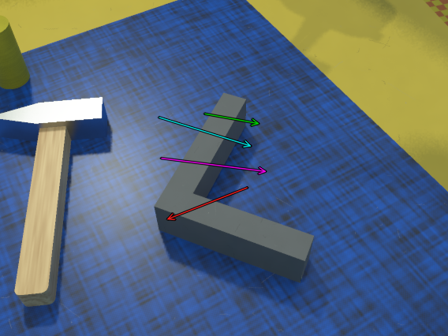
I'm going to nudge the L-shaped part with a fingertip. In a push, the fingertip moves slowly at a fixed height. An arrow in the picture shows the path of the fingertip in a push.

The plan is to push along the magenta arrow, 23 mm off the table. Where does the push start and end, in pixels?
From [161, 158] to [265, 171]

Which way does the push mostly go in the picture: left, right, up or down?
right

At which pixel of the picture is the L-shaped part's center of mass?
[220, 191]

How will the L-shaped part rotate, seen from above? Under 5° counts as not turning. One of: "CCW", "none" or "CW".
CW
